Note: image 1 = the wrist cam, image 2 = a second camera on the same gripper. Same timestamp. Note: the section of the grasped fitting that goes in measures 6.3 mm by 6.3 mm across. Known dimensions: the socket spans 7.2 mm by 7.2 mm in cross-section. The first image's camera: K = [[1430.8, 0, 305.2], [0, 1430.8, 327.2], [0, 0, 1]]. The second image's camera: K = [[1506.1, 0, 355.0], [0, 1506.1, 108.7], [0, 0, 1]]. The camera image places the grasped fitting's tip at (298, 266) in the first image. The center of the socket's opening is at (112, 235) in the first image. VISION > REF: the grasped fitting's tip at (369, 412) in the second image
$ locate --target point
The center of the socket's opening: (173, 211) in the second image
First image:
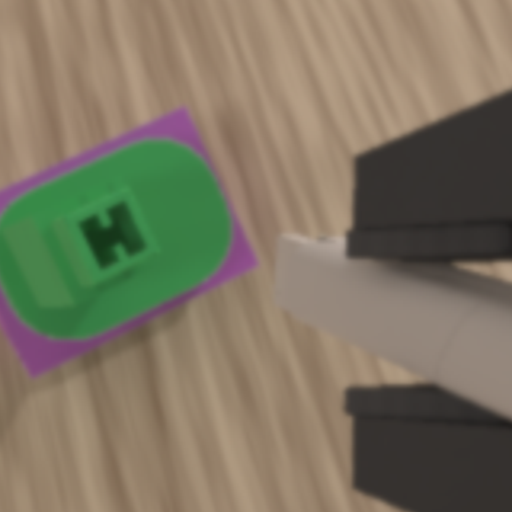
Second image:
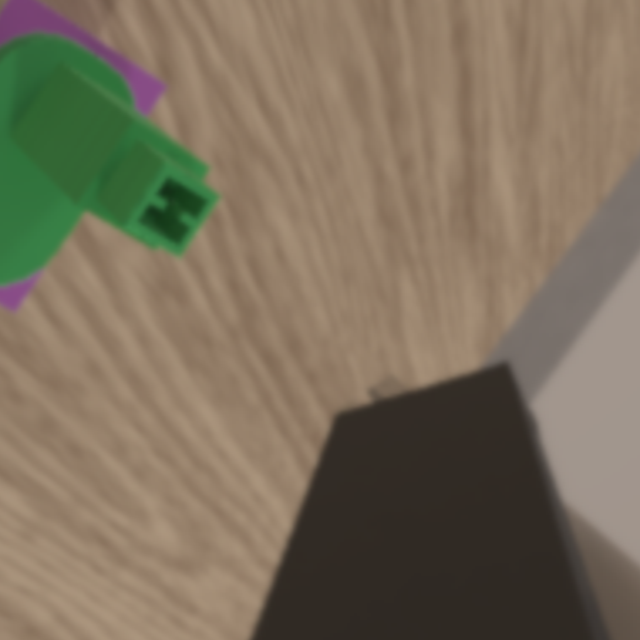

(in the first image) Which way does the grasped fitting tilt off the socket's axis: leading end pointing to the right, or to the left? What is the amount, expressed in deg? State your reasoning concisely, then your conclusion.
Leading end at (298, 266)
30 mm back along its center line: (454, 324)
If it were straight, that would be at (431, 252)
The difference has a component of 25.6 px to the right
At about 12.54 px/mm, that's 25.6 / 12.54 = 2.0 mm
Its rear end leans asin(2.0 / 30) = 4° that way, so its leading end points to the left
Answer: left, 4°
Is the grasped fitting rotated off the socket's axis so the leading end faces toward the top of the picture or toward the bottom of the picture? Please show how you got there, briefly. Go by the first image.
Leading end at (298, 266)
30 mm back along its center line: (454, 324)
If it were straight, that would be at (431, 252)
The difference has a component of 71.7 px toward the bottom of the picture
At about 13.73 px/mm, that's 71.7 / 13.73 = 5.2 mm
Its rear end leans asin(5.2 / 30) = 10° that way, so its leading end points toward the top of the picture
Answer: up
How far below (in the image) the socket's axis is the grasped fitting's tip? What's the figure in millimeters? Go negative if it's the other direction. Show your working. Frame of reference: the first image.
Leading end at (298, 266), socket at (112, 235)
Gap along the axis ≈ 66.2 mm
Pushed straight in, it lands at (141, 283)
Its miss has a component of 47.9 px toward the bottom of the picture
Scale that way ≈ 7.38 px/mm
Offset = 47.9 / 7.38 = 6.5 mm
Answer: 6.5
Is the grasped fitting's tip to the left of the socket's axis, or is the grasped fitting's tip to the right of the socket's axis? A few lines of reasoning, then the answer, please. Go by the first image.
Leading end at (298, 266), socket at (112, 235)
Gap along the axis ≈ 66.2 mm
Pushed straight in, it lands at (141, 283)
Its miss has a component of 28.8 px to the right
Scale that way ≈ 7.28 px/mm
Offset = 28.8 / 7.28 = 4.0 mm
Answer: right
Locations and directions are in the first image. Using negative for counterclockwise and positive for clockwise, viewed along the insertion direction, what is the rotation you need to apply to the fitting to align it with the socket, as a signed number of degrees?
-27°
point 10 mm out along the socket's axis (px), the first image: (128, 231)
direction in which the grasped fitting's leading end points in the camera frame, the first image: [-0.39, -0.18, 0.91]
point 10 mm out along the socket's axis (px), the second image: (202, 236)
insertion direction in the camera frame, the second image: [-0.47, -0.26, 0.85]
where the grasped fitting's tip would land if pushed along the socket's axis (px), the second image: (125, 189)
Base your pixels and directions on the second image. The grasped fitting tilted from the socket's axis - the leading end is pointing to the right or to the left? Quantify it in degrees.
Can't tell exactly from this view: somewhere between 3° right and 37° right. A closer look or another angle would help.
